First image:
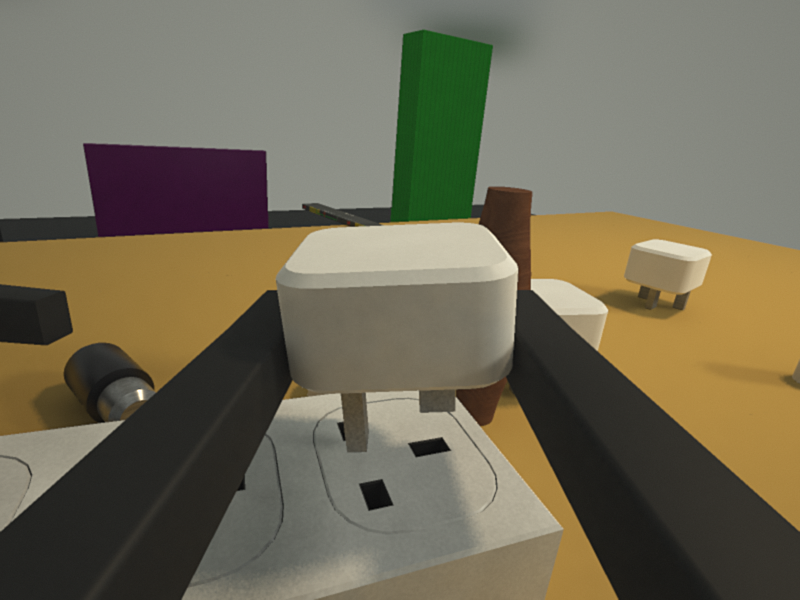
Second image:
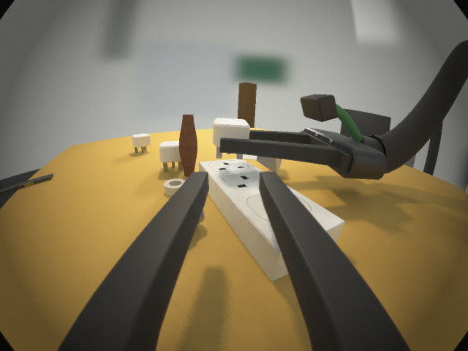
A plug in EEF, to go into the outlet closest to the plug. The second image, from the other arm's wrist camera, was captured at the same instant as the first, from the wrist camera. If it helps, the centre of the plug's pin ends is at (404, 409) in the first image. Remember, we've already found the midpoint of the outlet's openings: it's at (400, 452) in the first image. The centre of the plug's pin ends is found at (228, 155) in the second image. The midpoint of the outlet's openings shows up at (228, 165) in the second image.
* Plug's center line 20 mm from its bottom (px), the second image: (230, 138)

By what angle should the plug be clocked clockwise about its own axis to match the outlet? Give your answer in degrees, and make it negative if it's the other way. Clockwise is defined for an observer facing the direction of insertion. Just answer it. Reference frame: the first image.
-20

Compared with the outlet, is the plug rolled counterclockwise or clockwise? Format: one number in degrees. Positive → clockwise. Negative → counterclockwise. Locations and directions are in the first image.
20
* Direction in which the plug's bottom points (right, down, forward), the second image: [-0.07, 0.89, 0.45]
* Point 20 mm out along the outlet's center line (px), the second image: (229, 148)
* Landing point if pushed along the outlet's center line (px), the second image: (228, 165)
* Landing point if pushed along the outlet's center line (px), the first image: (400, 452)

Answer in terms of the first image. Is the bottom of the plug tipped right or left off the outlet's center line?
Right

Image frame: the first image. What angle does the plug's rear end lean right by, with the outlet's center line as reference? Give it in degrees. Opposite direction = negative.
-7

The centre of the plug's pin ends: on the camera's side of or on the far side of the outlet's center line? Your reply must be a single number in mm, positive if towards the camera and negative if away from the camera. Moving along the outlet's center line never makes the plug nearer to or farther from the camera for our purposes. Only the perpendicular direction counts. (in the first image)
0

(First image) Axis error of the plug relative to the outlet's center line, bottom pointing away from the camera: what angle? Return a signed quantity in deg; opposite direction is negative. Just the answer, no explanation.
2
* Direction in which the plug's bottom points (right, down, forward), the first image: [0.04, 0.93, 0.38]

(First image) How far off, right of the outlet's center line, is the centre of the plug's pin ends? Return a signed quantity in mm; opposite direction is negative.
0
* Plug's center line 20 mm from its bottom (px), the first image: (400, 330)
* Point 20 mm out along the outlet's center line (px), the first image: (407, 379)
